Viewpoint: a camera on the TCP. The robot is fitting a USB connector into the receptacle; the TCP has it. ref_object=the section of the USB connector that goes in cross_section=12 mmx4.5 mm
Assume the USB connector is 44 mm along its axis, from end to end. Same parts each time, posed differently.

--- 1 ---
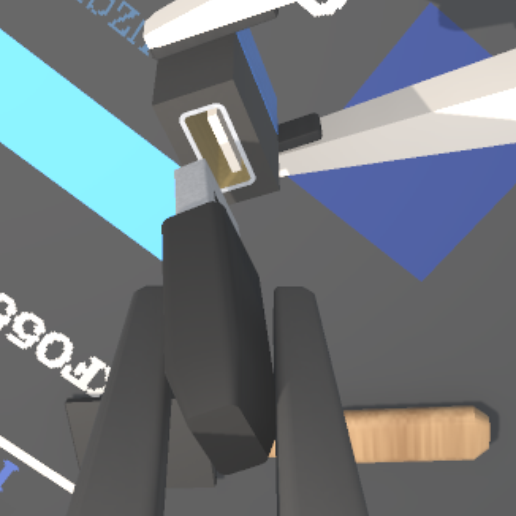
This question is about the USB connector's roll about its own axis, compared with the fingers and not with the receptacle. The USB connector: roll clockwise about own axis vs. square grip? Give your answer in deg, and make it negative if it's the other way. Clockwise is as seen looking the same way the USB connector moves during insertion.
-21.8
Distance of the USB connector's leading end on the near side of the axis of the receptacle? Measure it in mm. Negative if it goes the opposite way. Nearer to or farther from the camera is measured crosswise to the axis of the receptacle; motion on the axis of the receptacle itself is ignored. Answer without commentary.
-4
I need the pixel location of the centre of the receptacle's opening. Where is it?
(218,149)
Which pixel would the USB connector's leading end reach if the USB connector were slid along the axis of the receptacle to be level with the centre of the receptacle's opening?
(208,172)
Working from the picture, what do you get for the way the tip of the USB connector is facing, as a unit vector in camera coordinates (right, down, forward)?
[-0.08, -0.67, 0.74]

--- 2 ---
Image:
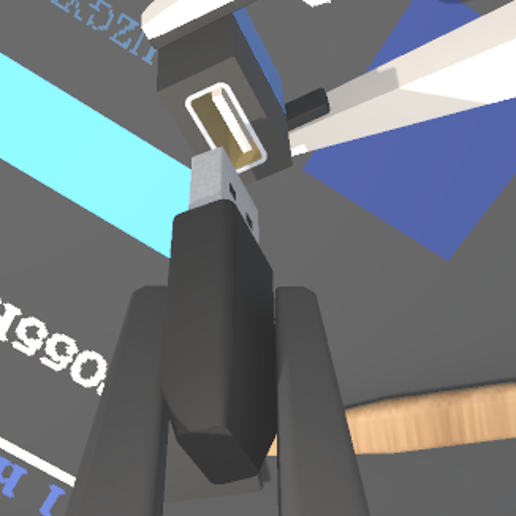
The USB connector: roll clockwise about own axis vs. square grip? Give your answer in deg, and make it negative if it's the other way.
-23.6
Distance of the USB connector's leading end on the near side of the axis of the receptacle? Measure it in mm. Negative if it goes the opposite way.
-4
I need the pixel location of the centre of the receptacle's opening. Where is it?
(227,130)
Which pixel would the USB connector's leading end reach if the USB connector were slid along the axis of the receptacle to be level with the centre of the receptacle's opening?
(224,152)
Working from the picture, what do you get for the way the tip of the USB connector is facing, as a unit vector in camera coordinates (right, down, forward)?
[0.00, -0.75, 0.67]

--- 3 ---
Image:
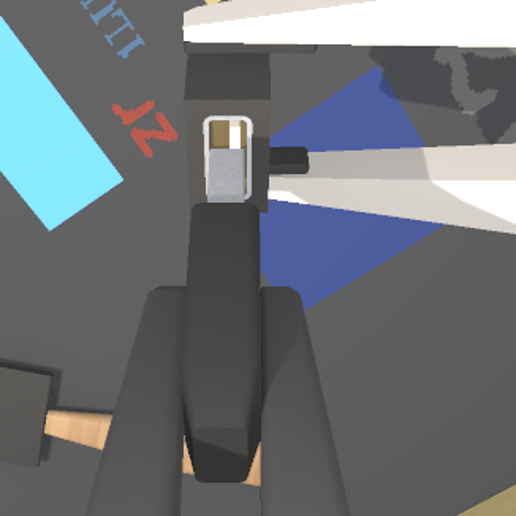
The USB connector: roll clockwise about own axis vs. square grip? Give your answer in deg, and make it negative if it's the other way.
0.0
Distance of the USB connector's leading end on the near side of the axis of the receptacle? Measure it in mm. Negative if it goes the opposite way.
0
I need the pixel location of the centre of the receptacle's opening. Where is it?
(228,159)
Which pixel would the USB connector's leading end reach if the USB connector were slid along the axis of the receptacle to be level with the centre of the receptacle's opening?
(228,159)
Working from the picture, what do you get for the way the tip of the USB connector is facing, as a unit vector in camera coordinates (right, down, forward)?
[0.00, -0.75, 0.67]

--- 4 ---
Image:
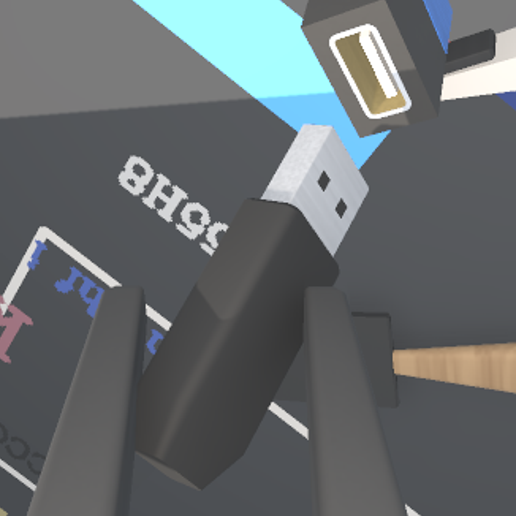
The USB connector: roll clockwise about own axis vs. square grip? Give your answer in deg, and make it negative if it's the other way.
-31.8
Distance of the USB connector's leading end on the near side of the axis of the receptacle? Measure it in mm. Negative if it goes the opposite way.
-3
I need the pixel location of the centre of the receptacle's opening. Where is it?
(371,73)
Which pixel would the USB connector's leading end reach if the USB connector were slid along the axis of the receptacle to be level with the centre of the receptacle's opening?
(352,89)
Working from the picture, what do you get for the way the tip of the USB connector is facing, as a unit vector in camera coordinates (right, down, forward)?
[0.46, -0.84, 0.27]

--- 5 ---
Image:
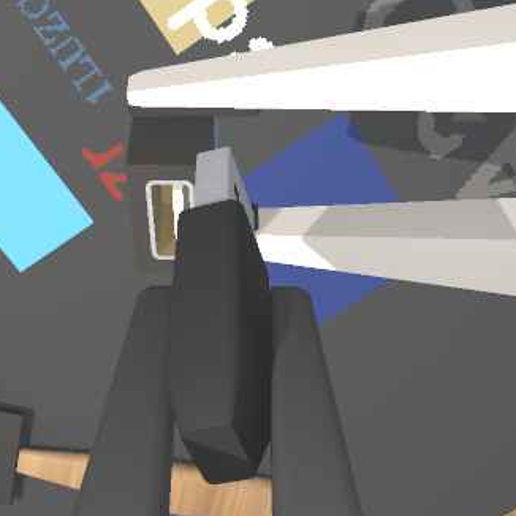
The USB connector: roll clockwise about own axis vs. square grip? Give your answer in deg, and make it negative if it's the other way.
-16.1
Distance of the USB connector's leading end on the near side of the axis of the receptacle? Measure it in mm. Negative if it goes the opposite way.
7
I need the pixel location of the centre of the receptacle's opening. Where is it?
(172,221)
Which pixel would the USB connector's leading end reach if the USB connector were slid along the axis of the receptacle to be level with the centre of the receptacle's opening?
(226,183)
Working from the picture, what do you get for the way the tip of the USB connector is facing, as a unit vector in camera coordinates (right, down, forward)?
[0.00, -0.75, 0.67]

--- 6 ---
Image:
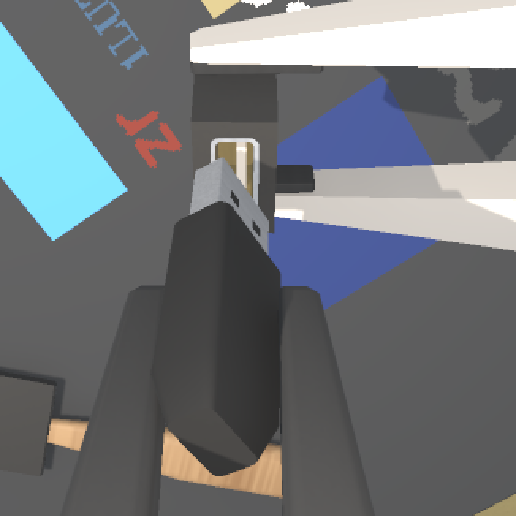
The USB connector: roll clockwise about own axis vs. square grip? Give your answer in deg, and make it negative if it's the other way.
-31.7
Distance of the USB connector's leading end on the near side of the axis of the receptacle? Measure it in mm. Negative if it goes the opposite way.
0
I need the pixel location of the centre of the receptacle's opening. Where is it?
(234,180)
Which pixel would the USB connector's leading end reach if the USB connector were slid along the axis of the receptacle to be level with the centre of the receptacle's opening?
(233,180)
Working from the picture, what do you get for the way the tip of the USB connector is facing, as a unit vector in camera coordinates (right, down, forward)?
[0.03, -0.68, 0.73]

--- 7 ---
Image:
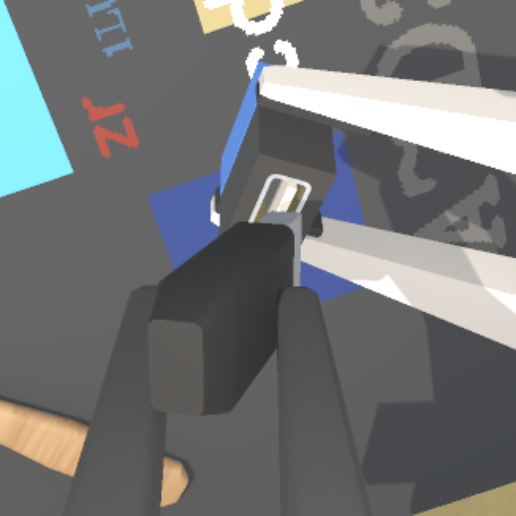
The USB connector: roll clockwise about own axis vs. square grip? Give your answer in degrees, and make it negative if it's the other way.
0.0
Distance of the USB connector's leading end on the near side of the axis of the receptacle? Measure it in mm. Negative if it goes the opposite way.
-1
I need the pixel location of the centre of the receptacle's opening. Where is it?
(275,215)
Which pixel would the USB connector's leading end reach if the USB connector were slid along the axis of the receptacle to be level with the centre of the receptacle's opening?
(284,218)
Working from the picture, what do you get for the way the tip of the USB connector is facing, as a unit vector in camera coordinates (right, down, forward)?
[0.28, -0.35, 0.90]

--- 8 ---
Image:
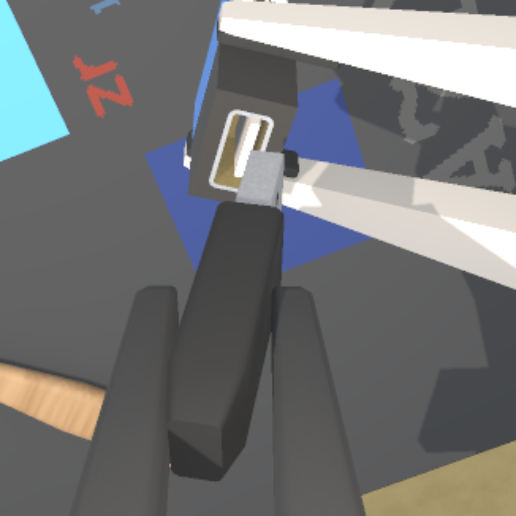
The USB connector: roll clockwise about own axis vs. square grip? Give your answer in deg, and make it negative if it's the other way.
0.2
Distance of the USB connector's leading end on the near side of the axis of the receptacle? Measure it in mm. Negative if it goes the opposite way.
2
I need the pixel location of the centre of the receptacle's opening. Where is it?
(240,153)
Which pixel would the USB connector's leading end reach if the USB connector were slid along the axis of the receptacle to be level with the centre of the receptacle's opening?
(266,141)
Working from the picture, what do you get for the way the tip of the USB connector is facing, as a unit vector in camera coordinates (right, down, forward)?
[0.18, -0.73, 0.66]
